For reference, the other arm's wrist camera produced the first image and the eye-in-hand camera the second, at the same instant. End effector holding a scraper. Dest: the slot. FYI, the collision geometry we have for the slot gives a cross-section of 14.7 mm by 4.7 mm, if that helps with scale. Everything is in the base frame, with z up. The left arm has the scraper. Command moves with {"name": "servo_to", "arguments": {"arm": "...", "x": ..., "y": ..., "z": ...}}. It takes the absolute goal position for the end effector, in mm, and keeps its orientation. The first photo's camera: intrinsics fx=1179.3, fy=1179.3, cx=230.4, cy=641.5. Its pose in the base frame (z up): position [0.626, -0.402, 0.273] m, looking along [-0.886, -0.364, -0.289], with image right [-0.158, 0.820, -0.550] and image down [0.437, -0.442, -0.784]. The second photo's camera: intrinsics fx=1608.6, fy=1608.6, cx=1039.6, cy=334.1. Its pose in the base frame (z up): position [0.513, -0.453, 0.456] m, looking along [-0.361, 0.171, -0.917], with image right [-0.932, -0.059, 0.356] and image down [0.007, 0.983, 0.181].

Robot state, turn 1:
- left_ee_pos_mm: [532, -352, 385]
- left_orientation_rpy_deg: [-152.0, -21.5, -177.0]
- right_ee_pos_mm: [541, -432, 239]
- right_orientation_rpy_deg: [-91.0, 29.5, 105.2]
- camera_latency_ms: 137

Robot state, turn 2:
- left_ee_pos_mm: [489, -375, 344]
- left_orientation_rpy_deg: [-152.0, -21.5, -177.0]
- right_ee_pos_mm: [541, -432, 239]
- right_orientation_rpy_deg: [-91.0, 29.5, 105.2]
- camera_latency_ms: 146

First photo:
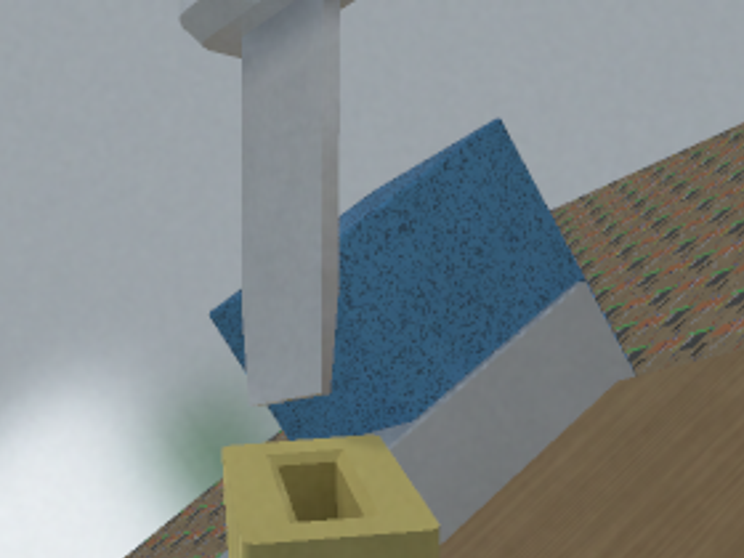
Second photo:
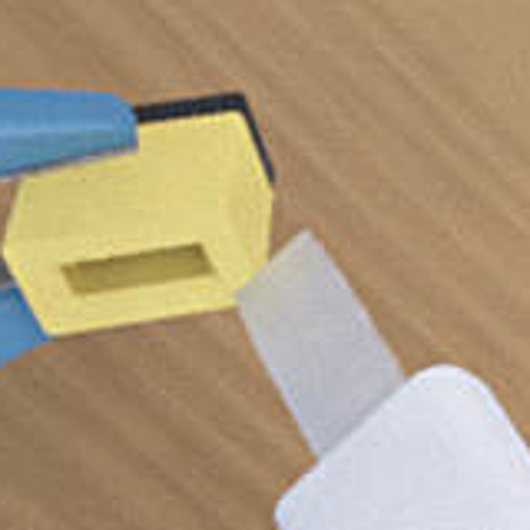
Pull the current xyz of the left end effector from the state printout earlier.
[489, -375, 344]

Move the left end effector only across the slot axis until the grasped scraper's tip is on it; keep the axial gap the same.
{"name": "servo_to", "arguments": {"arm": "left", "x": 503, "y": -372, "z": 342}}

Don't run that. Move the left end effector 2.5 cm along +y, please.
{"name": "servo_to", "arguments": {"arm": "left", "x": 489, "y": -350, "z": 344}}
